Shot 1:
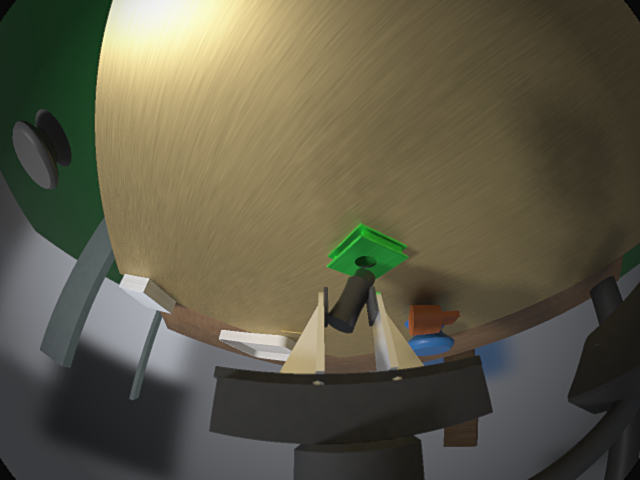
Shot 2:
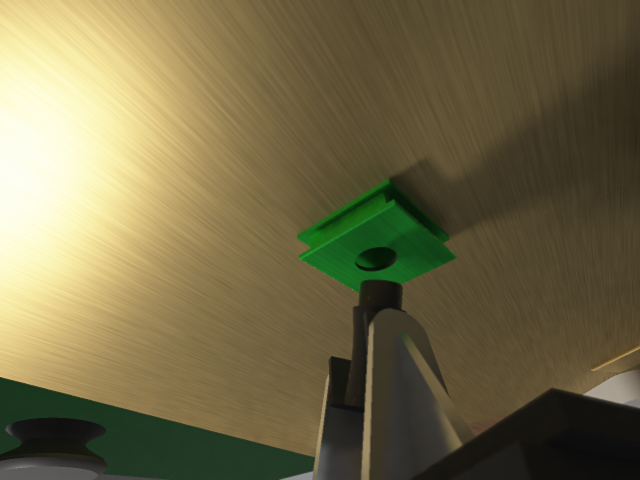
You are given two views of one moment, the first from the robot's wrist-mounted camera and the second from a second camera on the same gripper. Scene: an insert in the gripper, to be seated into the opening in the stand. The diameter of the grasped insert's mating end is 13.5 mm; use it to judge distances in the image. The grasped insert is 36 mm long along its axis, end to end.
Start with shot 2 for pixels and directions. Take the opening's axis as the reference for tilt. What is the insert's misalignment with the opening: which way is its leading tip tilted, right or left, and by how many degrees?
Right, 15.5 degrees
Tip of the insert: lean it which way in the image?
Left
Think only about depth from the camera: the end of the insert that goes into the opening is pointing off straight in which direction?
Toward the camera
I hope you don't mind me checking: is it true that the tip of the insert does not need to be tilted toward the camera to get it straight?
Yes
